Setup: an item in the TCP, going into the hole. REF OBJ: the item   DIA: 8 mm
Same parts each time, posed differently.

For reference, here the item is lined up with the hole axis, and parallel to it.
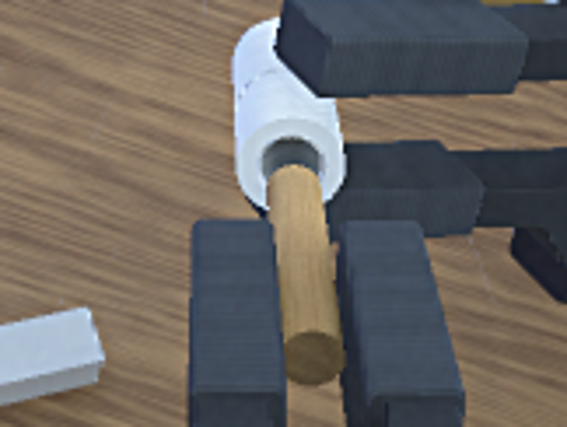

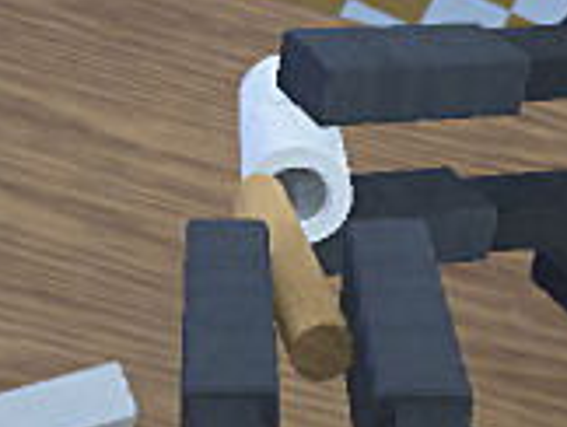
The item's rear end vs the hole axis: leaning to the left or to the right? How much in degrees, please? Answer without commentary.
9 degrees right

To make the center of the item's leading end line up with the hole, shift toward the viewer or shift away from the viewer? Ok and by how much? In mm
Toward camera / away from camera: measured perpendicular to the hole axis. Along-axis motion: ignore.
3.1 mm away

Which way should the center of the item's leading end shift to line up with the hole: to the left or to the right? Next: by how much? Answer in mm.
5.8 mm right

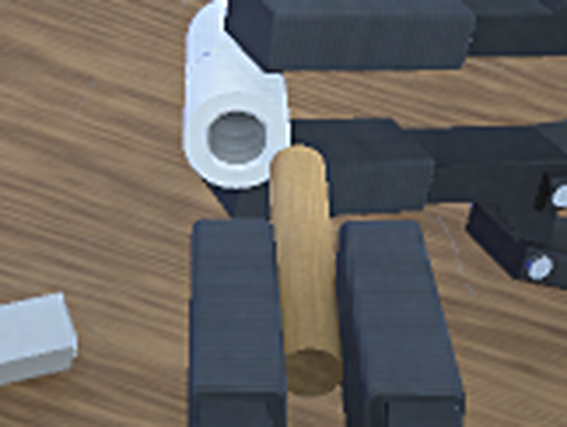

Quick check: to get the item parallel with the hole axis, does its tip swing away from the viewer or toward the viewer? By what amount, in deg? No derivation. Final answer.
8 degrees away

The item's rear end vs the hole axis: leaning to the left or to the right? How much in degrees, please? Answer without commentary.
1 degree left

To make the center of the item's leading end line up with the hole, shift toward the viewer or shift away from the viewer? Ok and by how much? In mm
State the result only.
0.1 mm away

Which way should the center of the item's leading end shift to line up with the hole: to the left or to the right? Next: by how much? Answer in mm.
8.4 mm left

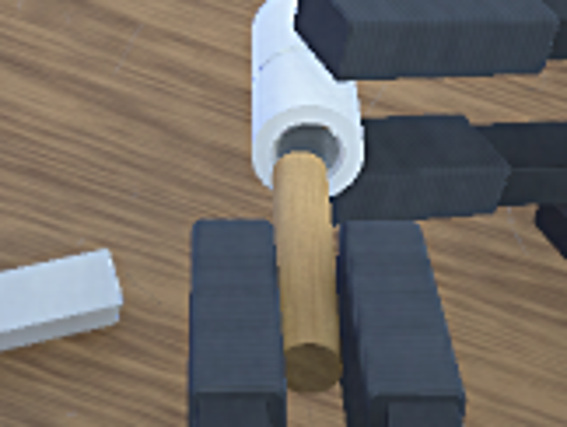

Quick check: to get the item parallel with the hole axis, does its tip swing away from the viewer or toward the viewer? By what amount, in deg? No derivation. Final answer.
1 degree away

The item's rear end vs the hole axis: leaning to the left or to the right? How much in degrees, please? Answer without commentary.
0 degrees

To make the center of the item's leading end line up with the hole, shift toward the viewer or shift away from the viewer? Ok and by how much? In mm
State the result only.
1.8 mm toward

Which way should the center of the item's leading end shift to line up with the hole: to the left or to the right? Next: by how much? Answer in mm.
1.3 mm right
